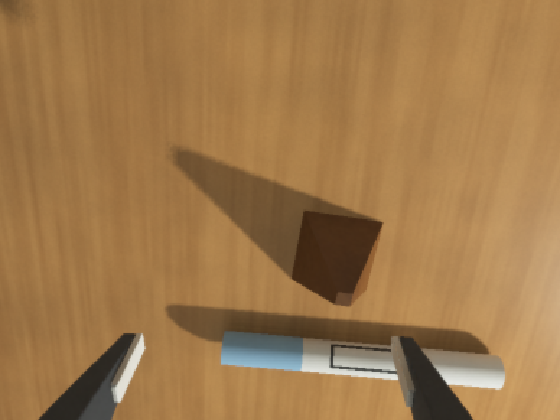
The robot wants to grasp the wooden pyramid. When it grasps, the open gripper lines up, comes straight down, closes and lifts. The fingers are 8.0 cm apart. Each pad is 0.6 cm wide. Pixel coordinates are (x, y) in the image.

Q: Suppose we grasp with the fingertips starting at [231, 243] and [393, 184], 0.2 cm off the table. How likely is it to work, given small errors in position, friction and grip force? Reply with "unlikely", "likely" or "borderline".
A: unlikely
